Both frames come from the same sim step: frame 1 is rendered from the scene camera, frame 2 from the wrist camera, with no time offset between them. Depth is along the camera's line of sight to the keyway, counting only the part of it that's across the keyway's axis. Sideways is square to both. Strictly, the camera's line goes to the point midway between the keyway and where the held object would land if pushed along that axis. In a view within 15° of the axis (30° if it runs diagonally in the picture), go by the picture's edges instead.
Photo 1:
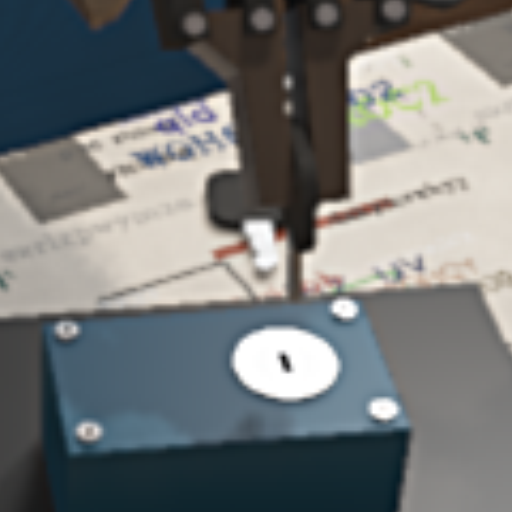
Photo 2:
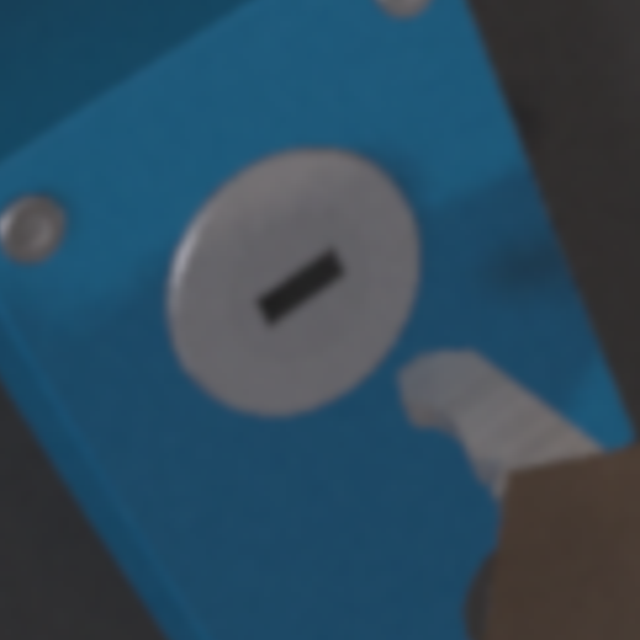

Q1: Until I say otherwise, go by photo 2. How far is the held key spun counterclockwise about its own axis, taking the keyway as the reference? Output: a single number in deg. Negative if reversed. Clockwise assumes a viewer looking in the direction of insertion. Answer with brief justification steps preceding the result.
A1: Across its leading end, its midline runs from (404, 383) to (427, 366)
Matched to the keyway, that would run from (404, 383) to (427, 366)
So it's rolled about 0°
Answer: 0
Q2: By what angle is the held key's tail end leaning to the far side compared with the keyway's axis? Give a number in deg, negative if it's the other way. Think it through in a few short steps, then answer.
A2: Leading end at (416, 375)
10 mm back along its center line: (487, 432)
If it were straight, that would be at (485, 427)
The difference has a component of 4.4 px to the far side
At about 10.15 px/mm, that's 4.4 / 10.15 = 0.4 mm
Its tail end leans asin(0.4 / 10) = 2° that way, so its leading end points to the near side
Answer: 2
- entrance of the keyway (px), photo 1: (285, 362)
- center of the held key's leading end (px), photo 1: (292, 301)
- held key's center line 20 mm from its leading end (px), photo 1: (294, 235)
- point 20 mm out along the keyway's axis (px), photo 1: (291, 299)
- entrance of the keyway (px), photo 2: (301, 286)
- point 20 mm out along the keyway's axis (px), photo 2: (419, 378)
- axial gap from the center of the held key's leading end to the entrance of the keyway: 19.6 mm
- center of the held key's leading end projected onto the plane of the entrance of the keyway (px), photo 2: (300, 286)
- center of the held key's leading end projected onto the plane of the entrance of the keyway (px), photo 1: (285, 362)
